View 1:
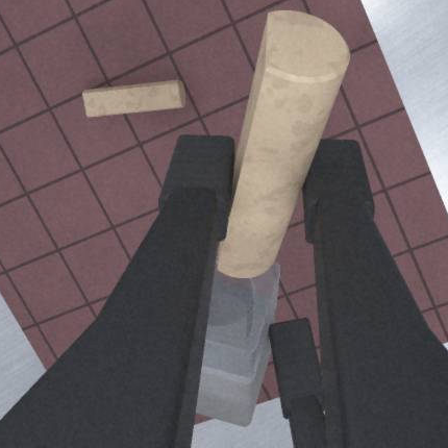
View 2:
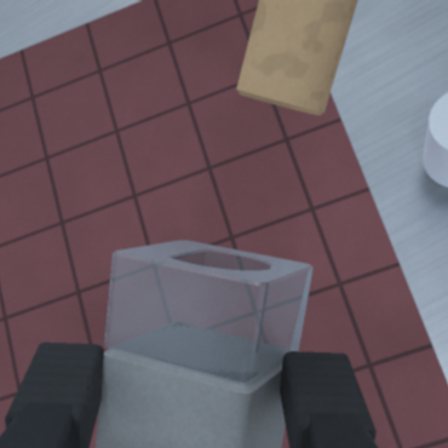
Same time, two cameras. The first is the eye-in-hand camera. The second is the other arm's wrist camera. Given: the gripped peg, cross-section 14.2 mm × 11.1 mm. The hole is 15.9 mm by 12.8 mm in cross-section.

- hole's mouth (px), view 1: (218, 292)
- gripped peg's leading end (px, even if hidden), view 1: (240, 246)
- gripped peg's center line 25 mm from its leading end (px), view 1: (263, 164)
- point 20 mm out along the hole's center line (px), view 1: (217, 237)
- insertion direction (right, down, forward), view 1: [-0.06, 0.71, 0.70]
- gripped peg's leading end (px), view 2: (271, 102)
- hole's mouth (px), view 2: (218, 258)
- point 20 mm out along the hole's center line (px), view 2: (237, 116)
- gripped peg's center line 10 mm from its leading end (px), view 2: (293, 21)
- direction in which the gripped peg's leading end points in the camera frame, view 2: [-0.24, 0.90, 0.37]
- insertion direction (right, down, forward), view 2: [-0.13, 0.95, 0.29]
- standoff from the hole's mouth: 22 mm
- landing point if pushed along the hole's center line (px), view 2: (247, 267)
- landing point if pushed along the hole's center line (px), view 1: (238, 307)

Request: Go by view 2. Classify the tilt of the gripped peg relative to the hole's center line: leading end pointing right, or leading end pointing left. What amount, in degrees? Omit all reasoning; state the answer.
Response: left, 7 degrees

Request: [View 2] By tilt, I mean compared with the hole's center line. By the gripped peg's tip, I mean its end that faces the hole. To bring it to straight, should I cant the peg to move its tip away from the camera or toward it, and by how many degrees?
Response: Tip toward the camera, 5°

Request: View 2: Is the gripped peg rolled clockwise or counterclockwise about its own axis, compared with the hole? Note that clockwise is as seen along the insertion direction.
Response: counterclockwise

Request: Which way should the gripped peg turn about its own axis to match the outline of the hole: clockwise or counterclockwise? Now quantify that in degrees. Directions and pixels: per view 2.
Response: clockwise, 14 degrees

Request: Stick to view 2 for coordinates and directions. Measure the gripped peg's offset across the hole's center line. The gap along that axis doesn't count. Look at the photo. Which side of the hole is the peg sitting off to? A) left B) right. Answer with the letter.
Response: B

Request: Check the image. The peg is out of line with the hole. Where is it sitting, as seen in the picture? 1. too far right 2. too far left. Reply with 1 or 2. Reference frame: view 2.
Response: 1

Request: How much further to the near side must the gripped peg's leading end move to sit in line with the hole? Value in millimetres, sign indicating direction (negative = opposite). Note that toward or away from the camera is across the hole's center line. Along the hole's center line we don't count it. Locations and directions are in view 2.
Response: -4
